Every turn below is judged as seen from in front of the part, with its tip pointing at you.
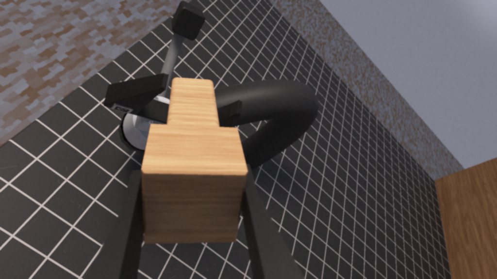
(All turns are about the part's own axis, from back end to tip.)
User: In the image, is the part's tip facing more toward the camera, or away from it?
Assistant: away
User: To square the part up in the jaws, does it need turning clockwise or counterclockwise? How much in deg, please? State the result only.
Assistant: clockwise, 5.7°
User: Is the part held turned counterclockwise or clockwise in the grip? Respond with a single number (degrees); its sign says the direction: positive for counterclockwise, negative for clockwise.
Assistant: 5.7
